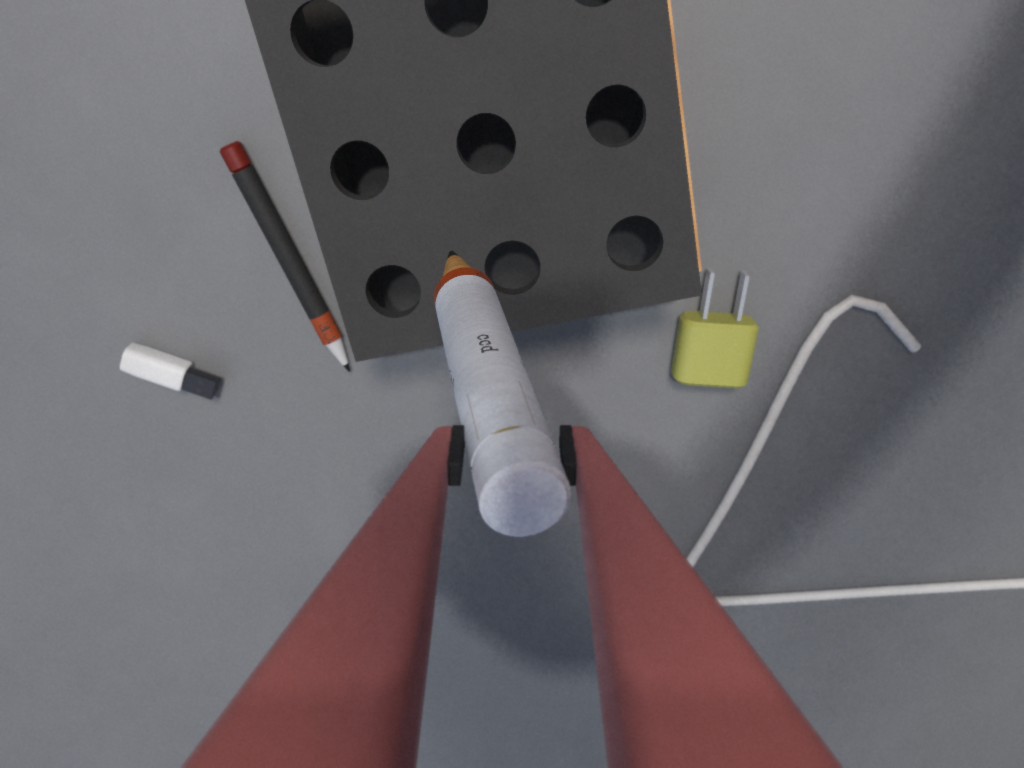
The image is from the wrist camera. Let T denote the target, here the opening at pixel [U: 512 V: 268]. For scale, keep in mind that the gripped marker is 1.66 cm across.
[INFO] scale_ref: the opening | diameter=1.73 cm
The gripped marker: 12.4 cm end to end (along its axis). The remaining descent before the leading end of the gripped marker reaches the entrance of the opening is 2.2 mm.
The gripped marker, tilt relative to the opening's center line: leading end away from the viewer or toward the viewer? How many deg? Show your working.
Leading end at (451, 253)
50 mm back along its center line: (472, 323)
If it were straight, that would be at (438, 308)
The difference has a component of 12.3 px away from the viewer
At about 3.76 px/mm, that's 12.3 / 3.76 = 3.3 mm
Its rear end leans asin(3.3 / 50) = 4° that way, so its leading end points toward the viewer
Answer: Toward, 4°
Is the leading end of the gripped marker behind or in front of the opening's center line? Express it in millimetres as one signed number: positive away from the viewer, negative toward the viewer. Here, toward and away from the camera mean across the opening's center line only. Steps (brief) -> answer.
Leading end at (451, 253), opening at (512, 268)
Gap along the axis ≈ 2.2 mm
Pushed straight in, it lands at (452, 251)
Its miss has a component of 9.5 px toward the viewer
Scale that way ≈ 3.16 px/mm
Offset = 9.5 / 3.16 = 3.0 mm
Answer: -3.0
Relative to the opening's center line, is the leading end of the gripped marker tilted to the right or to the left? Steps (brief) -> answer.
Leading end at (451, 253)
50 mm back along its center line: (472, 323)
If it were straight, that would be at (438, 308)
The difference has a component of 35.4 px to the right
At about 4.0 px/mm, that's 35.4 / 4.0 = 8.8 mm
Its rear end leans asin(8.8 / 50) = 10° that way, so its leading end points to the left
Answer: Left
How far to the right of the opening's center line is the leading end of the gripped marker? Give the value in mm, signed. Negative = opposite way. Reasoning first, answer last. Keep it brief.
Leading end at (451, 253), opening at (512, 268)
Gap along the axis ≈ 2.2 mm
Pushed straight in, it lands at (452, 251)
Its miss has a component of 62.0 px to the left
Scale that way ≈ 3.27 px/mm
Offset = 62.0 / 3.27 = 19.0 mm
Answer: -19.0
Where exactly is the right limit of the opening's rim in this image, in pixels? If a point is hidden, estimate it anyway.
(540, 271)
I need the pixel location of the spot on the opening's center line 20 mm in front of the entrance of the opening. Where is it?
(512, 288)
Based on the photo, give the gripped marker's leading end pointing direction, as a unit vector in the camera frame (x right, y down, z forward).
[-0.17, -0.49, 0.86]
